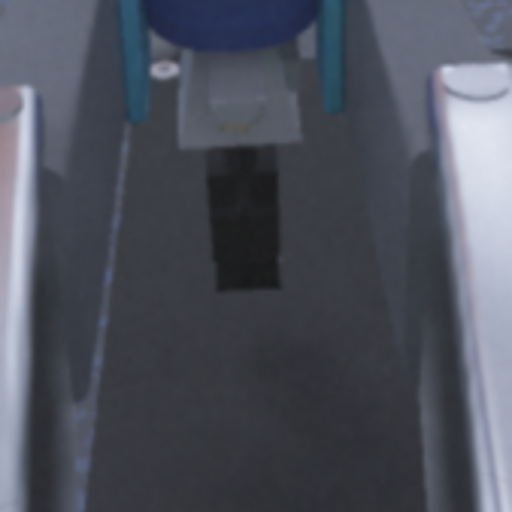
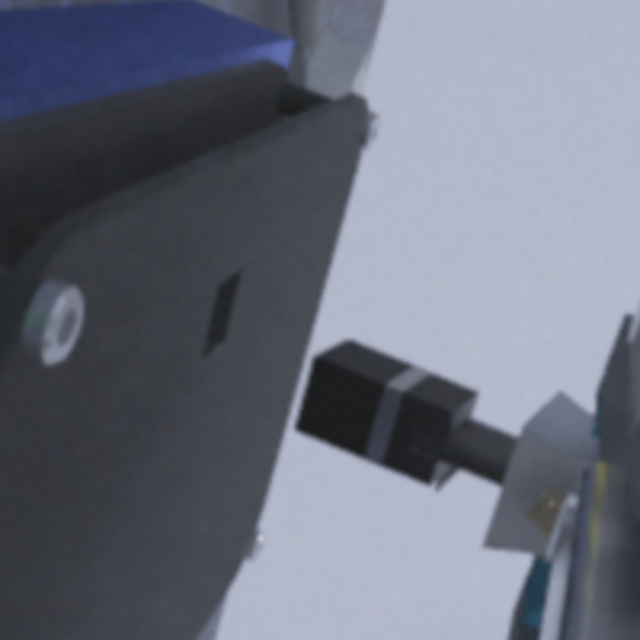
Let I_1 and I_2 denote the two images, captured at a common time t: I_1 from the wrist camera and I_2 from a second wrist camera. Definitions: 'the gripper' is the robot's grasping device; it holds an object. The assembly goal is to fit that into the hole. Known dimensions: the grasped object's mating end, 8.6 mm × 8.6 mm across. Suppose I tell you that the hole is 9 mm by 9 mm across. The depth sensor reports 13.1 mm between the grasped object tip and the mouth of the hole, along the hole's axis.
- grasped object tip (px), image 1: (245, 235)
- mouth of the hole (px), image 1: (248, 269)
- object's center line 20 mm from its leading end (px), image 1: (239, 118)
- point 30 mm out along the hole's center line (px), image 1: (240, 82)
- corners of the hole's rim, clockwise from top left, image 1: (216, 251), (278, 248), (281, 288), (216, 291)
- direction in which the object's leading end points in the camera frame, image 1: [0.03, 0.81, 0.59]
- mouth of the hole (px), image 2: (222, 315)
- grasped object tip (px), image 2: (320, 382)
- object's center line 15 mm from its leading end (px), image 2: (453, 437)
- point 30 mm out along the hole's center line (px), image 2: (486, 407)
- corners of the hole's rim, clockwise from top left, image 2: (219, 286), (244, 267), (225, 341), (200, 364)
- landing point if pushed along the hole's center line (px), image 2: (192, 339)
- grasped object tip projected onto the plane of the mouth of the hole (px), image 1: (249, 317)
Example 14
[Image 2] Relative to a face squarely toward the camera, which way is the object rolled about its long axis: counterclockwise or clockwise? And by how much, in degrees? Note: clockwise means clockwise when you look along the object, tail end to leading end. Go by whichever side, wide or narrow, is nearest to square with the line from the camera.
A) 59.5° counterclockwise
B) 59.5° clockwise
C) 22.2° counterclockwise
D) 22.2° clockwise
C
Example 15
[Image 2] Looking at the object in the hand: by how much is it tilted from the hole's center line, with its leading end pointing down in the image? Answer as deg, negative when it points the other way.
-3.3
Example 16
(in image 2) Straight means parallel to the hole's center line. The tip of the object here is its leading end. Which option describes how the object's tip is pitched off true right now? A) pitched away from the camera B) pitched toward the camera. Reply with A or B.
A
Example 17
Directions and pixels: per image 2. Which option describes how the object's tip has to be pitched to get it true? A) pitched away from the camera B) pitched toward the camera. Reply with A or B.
B
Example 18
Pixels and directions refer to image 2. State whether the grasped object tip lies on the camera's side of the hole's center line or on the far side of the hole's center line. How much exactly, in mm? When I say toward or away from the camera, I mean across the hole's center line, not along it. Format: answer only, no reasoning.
9.6 mm to the camera's side
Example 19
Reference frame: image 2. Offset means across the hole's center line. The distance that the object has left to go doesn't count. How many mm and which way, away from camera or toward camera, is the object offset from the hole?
9.6 mm toward the camera.
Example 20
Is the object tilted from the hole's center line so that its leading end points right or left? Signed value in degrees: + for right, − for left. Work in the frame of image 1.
+0.7
